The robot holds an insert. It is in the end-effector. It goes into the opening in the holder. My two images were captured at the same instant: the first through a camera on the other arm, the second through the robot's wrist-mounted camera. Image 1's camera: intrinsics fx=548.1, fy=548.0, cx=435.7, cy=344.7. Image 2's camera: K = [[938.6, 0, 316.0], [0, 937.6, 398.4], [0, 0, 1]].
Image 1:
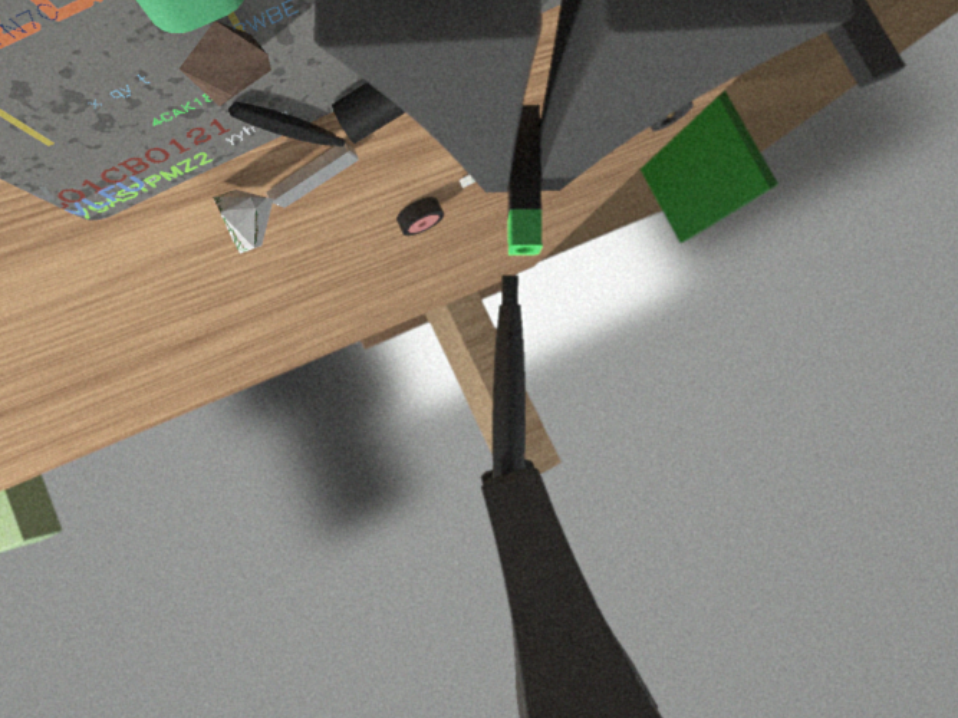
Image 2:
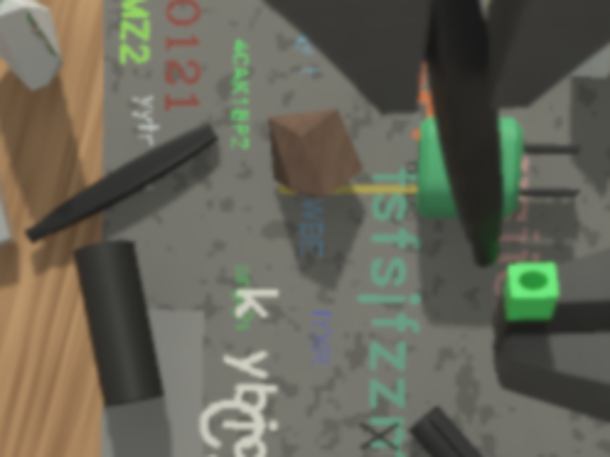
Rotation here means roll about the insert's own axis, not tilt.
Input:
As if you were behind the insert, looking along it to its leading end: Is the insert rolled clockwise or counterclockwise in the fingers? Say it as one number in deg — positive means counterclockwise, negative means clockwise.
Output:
28
